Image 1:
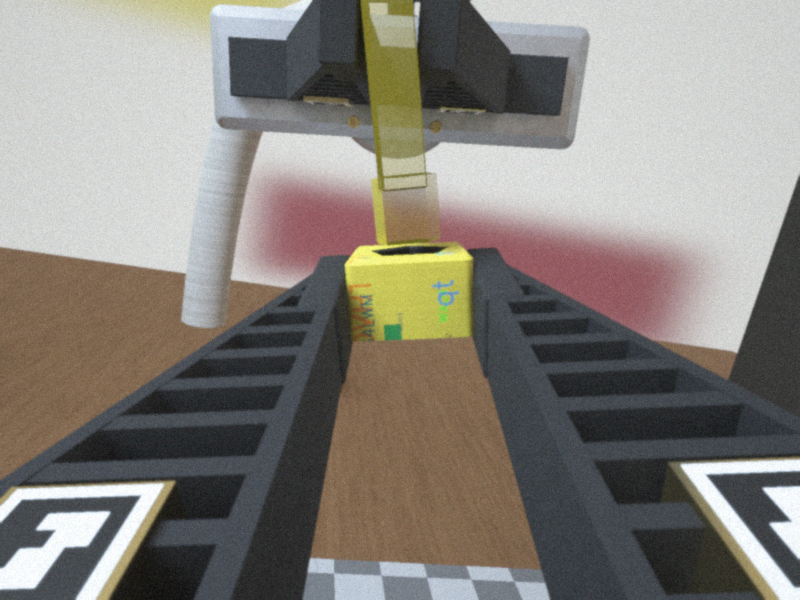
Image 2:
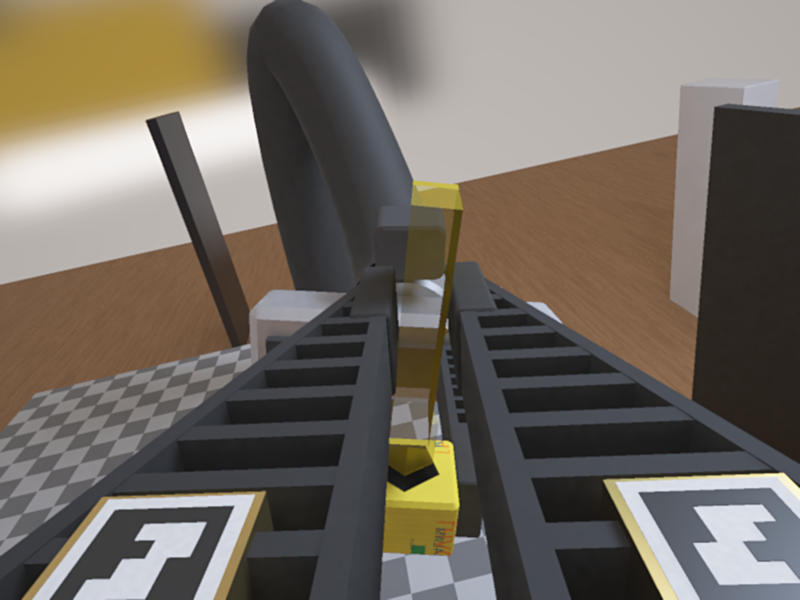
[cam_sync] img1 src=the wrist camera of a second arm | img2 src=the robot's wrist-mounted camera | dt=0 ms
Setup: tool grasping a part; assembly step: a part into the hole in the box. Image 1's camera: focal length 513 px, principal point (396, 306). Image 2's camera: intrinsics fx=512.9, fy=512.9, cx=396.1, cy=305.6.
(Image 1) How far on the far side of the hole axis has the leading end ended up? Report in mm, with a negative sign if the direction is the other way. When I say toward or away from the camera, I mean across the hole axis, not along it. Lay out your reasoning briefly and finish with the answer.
Image 1: leading end at (408, 241), hole at (409, 250)
Image 2: leading end at (405, 455), hole at (404, 464)
Let g be the gap along the axis, d the offset away from image 1's camera, and s the offset to the right in image 1
s ≈ 0.0 mm
In image 1 it looks 2.0 mm out along the axis: 0.99 g + 0.13 d = 2.0
In image 2 it looks 2.6 mm out along the axis: 0.73 g - 0.68 d - 0.02 s = 2.6
Solving: g = 2.2 mm, d = -1.5 mm
=> -1.5
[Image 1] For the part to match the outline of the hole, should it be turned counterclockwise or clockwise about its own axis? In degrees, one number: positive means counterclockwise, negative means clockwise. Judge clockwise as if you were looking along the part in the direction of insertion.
1
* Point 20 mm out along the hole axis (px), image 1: (405, 164)
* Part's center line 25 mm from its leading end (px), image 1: (399, 132)
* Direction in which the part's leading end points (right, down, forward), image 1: [0.09, 0.98, 0.20]
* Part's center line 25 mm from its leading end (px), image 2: (413, 384)
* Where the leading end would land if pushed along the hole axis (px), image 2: (405, 460)
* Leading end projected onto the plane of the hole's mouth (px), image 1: (409, 251)
